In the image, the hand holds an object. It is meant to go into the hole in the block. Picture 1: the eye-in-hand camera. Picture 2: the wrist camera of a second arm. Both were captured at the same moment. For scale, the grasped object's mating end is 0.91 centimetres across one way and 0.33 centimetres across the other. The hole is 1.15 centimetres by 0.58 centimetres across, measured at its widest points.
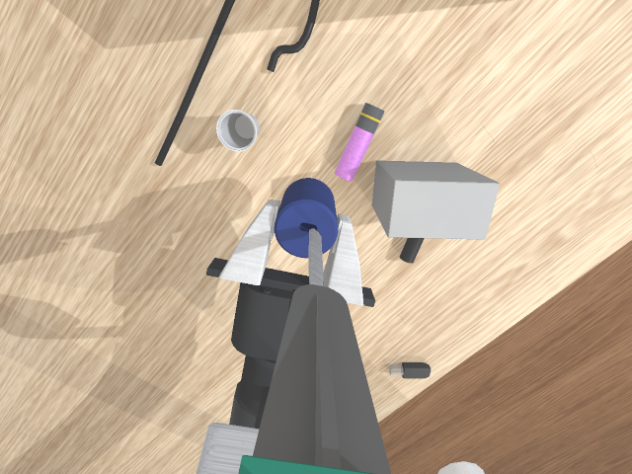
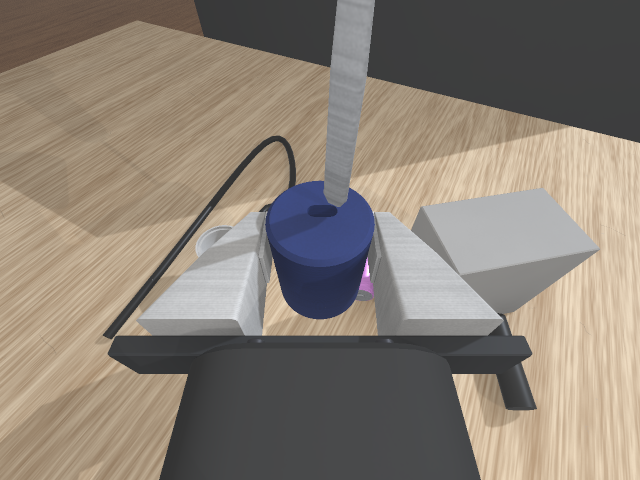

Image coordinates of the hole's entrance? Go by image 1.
(308, 227)
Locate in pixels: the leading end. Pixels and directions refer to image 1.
(315, 231)
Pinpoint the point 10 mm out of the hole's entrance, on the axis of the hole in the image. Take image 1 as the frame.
(307, 234)
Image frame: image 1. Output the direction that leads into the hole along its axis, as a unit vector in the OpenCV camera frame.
[0.01, -0.42, 0.91]
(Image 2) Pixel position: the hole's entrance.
(322, 210)
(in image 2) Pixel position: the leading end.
(334, 203)
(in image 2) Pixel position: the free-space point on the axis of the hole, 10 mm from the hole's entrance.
(322, 192)
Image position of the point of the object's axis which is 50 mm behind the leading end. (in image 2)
(350, 56)
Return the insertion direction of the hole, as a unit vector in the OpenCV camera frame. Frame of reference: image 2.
[0.00, 0.57, 0.82]
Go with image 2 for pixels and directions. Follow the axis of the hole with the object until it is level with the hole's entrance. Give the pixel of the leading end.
(334, 210)
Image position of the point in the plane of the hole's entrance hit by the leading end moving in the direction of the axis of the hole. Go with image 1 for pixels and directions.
(315, 228)
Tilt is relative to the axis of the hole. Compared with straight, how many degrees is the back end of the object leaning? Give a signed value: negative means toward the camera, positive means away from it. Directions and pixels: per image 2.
-2°
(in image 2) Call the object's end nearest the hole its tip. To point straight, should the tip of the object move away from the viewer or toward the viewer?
toward
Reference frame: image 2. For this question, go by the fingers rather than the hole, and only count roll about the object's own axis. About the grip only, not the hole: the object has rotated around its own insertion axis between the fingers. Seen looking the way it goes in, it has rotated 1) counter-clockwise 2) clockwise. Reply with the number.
2
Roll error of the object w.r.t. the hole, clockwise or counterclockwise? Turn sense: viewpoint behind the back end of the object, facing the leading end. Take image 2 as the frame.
Clockwise
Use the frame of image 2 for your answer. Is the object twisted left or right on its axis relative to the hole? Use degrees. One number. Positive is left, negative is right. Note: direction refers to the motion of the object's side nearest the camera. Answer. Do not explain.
31
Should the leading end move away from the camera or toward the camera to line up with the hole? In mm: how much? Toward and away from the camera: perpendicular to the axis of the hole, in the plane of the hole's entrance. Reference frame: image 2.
0 mm
